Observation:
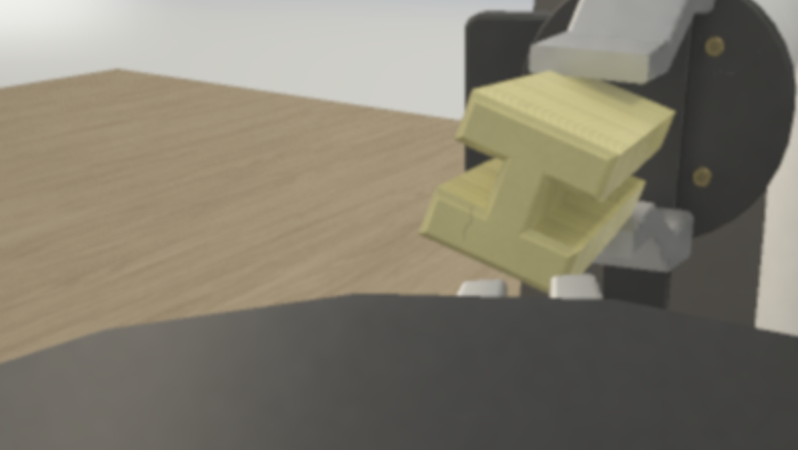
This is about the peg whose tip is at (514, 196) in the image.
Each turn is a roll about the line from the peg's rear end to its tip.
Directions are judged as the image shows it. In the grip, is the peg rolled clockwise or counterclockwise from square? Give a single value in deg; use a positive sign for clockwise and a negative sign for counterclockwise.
+18
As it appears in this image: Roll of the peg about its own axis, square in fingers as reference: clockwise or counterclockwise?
clockwise
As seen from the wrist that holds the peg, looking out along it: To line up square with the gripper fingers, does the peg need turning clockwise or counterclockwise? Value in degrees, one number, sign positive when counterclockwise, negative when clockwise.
-18
